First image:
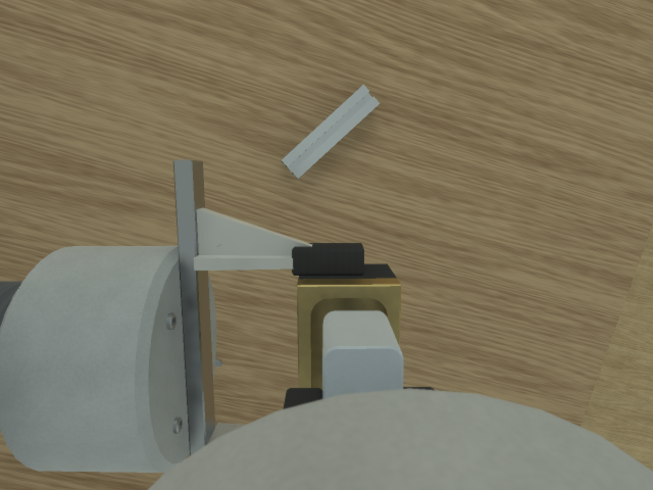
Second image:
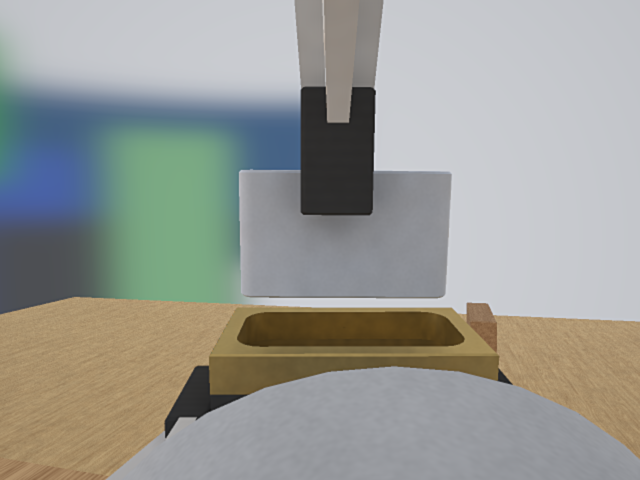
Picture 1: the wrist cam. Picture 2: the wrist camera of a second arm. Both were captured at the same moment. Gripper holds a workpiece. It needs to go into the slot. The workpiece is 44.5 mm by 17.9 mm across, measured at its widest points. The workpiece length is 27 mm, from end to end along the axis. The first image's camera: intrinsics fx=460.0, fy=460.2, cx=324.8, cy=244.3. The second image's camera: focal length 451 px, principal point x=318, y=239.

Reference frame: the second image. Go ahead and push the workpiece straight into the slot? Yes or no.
Yes. It's lined up and straight, so slide it straight in.
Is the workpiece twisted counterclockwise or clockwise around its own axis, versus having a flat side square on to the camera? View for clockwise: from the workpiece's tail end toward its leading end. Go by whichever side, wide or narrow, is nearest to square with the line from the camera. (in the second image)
counterclockwise
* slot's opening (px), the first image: x=348, y=377
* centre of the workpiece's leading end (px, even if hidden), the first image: x=355, y=386
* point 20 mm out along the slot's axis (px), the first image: x=352, y=411
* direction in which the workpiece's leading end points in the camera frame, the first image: [0.00, -0.16, 0.99]
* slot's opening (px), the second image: x=348, y=327
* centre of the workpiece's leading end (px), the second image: x=341, y=287
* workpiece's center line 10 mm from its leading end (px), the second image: x=342, y=244
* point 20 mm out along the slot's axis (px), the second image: x=349, y=241
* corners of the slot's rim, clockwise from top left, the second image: x=248, y=311, x=441, y=311, x=472, y=346, x=232, y=346
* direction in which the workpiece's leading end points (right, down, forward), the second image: [-0.01, 0.99, 0.16]
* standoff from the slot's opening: 9 mm
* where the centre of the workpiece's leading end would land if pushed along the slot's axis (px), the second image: x=341, y=325
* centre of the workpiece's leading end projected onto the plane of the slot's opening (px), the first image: x=353, y=372
